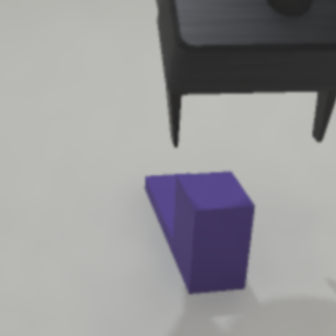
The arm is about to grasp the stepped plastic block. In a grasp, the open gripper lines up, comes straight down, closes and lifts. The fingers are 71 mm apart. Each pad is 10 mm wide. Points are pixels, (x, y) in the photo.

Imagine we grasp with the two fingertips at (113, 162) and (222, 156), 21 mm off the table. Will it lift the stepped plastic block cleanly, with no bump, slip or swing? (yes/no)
no
